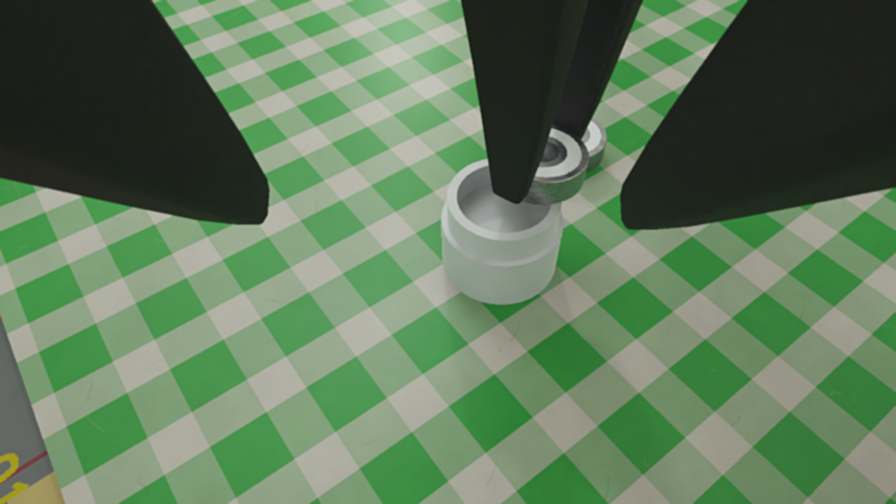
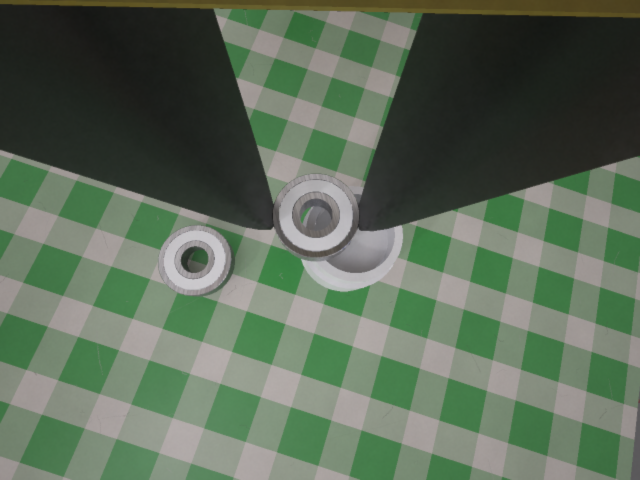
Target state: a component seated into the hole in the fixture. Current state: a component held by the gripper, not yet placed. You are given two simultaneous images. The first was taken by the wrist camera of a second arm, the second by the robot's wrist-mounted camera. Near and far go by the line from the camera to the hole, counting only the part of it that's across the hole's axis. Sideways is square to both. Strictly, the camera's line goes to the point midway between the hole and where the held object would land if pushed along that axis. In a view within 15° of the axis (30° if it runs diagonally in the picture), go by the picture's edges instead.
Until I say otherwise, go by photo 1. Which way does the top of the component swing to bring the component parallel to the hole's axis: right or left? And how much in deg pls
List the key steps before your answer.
Bottom at x=537, y=173
10 mm back along its center line: x=541, y=149
If it were straight, that would be at x=541, y=150
The difference has a component of 0.5 px right
At about 3.06 px/mm, that's 0.5 / 3.06 = 0.2 mm
Its top leans asin(0.2 / 10) = 1° that way, so its bottom points left
=> Left, 1°
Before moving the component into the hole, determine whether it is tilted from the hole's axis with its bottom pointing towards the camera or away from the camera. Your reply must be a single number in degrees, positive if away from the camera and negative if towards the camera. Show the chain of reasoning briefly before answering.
If it were straight, the component would be seen about 47° from end-on
It's seen about 50° from end-on
Its top leans 50 - 47 = 3° away from the camera, so its bottom points towards the camera
=> -3
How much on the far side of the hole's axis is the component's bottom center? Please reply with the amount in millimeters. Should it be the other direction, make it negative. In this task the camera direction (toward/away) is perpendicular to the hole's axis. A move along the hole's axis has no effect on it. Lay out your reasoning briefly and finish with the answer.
Photo 1: bottom at x=537, y=173, hole at x=504, y=196
Photo 2: bottom at x=315, y=221, hole at x=354, y=232
Let g be the gap along the axis, d the offset away from photo 1's camera, and s the offset to the right in photo 1
s ≈ 10.4 mm
In photo 1 it looks 9.0 mm out along the axis: 0.7 g + 0.72 d - 0.03 s = 9.0
In photo 2 it looks -5.7 mm out along the axis: 0.28 g - 0.87 d + 0.41 s = -5.7
Solving: g = 1.1 mm, d = 11.8 mm
=> 11.8
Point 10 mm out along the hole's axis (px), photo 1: x=506, y=174
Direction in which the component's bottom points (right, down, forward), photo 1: [-0.02, 0.68, 0.74]
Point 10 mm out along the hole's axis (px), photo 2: x=359, y=226
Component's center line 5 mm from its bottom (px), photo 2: x=316, y=217
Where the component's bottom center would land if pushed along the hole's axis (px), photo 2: x=315, y=221
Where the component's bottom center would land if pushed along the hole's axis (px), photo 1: x=537, y=175
